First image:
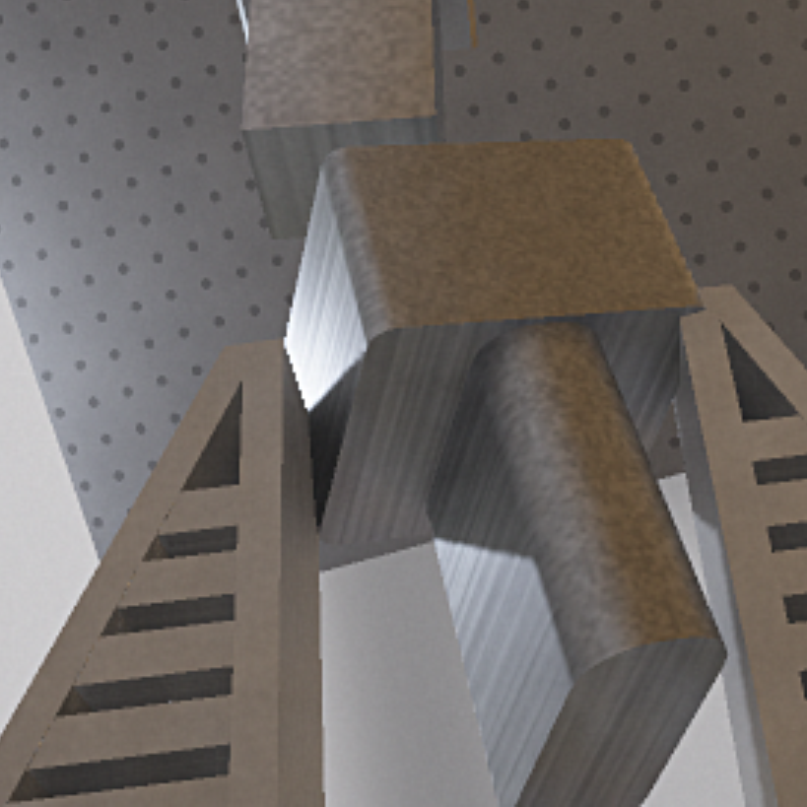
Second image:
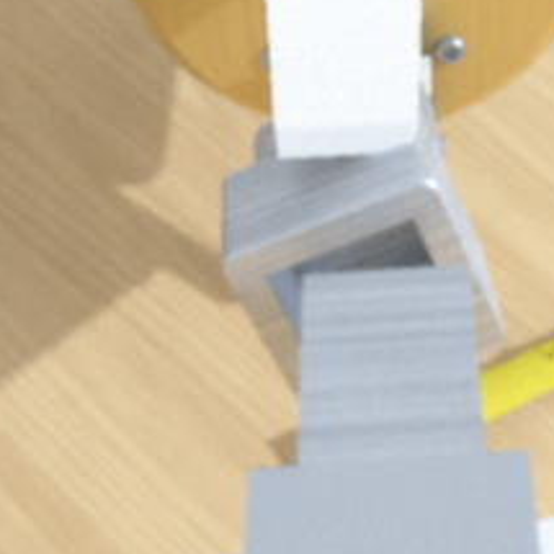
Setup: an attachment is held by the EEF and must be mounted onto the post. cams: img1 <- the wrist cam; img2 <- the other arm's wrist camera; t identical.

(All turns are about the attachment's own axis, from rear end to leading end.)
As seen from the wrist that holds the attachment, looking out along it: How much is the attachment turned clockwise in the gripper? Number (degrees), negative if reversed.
18
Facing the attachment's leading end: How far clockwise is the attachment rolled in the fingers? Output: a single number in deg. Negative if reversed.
-18
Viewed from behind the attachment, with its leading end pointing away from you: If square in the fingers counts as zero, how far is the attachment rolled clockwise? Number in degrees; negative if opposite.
18
